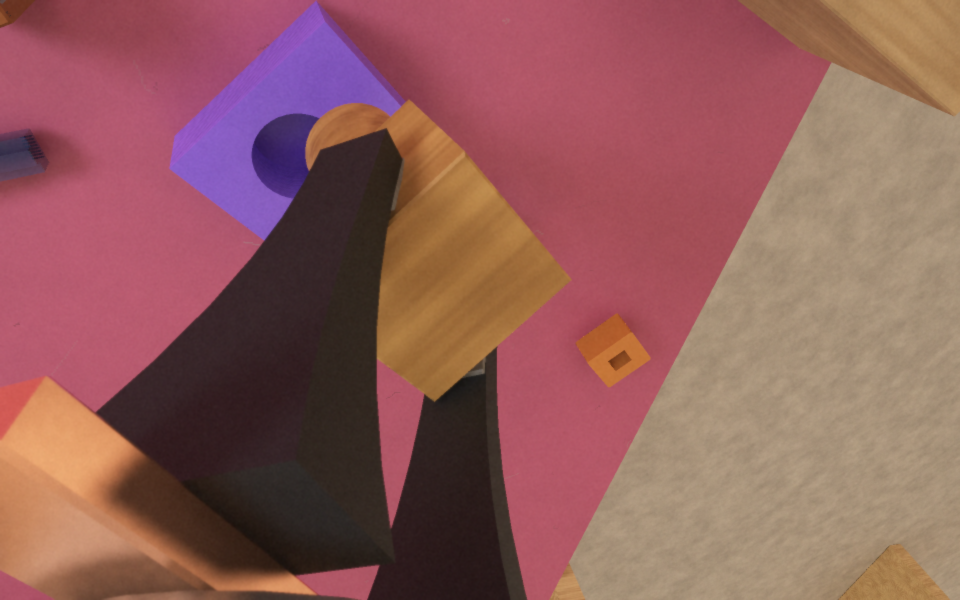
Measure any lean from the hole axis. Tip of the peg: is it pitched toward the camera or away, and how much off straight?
Away, 4.0°

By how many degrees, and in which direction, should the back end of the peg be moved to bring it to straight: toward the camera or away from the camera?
4.0°, away from the camera

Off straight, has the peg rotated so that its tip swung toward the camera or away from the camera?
Away from the camera

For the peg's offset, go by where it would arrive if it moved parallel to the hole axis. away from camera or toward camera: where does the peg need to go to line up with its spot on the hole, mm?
away from camera, 9.1 mm

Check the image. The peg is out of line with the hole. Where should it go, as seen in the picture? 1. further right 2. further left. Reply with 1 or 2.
2

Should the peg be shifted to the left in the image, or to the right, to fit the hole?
It should be shifted to the left.

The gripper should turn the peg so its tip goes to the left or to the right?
So the tip goes to the right.
